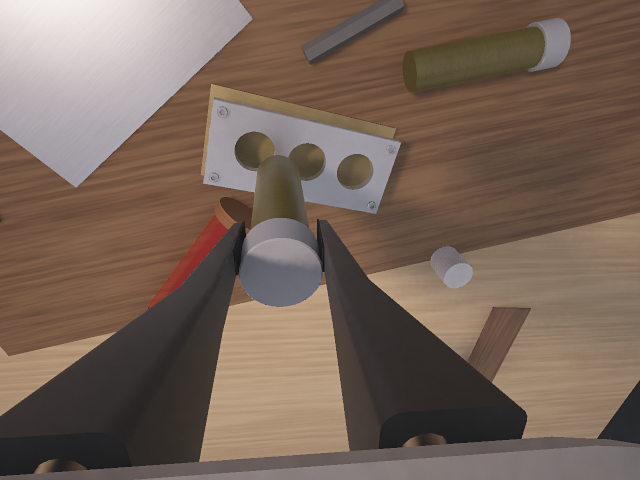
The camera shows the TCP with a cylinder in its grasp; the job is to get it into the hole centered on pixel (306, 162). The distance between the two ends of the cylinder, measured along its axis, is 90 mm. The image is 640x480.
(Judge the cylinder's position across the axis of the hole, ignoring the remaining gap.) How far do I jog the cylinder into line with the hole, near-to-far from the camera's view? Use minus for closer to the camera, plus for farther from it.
+5 mm
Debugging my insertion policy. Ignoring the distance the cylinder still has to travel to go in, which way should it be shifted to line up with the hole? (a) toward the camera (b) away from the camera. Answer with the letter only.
b
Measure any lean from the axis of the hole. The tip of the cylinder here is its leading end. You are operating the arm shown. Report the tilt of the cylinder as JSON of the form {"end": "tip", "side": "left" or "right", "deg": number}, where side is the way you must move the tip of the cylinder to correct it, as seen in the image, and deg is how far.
{"end": "tip", "side": "left", "deg": 3}
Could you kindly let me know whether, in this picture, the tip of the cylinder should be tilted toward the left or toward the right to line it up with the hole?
The tip should be tilted toward the left.
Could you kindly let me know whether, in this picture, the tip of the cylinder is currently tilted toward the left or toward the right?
The tip is tilted toward the right.
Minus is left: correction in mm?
17 mm
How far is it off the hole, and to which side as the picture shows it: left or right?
17 mm to the left
